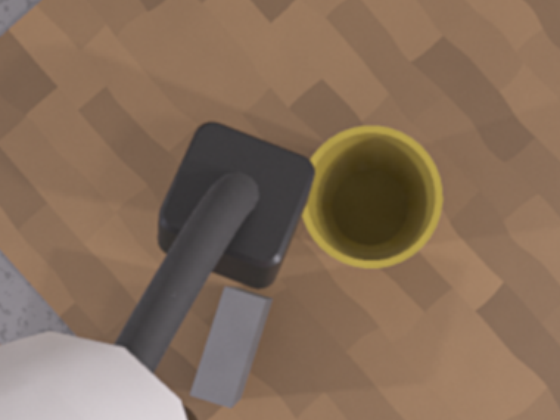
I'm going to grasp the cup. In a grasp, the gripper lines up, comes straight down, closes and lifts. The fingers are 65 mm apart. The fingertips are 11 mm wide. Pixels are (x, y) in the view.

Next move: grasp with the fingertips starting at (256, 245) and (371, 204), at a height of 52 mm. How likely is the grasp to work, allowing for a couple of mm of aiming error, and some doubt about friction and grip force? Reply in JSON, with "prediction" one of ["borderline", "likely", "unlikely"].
{"prediction": "likely"}
